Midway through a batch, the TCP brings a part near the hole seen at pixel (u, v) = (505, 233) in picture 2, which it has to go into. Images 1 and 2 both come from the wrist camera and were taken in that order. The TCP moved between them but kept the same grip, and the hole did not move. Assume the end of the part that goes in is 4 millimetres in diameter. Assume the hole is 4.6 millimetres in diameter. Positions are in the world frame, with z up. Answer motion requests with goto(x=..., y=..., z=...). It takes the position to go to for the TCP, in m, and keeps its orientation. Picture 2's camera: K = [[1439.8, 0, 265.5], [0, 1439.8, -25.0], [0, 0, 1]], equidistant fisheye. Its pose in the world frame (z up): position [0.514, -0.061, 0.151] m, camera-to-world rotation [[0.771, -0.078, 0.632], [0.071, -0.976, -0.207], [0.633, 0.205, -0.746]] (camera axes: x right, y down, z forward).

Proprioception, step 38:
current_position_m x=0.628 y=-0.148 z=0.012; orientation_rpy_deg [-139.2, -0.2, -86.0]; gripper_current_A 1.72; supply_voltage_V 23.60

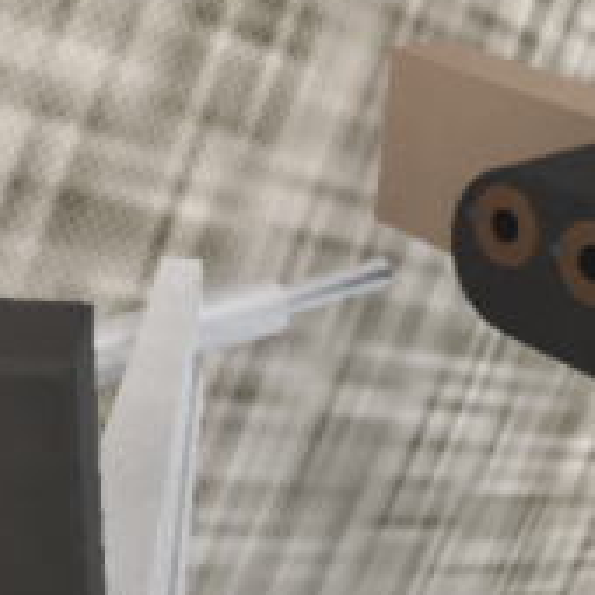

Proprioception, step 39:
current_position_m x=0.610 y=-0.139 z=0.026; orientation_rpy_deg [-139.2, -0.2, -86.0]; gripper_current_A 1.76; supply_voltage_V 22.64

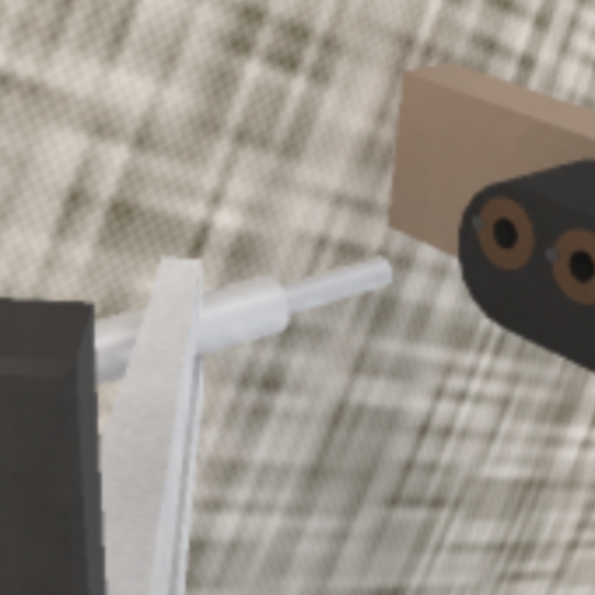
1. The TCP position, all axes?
x=0.610 y=-0.139 z=0.026

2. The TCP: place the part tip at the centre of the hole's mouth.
goto(x=0.633, y=-0.139, z=0.027)

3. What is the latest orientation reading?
[-139.2, -0.2, -86.0]
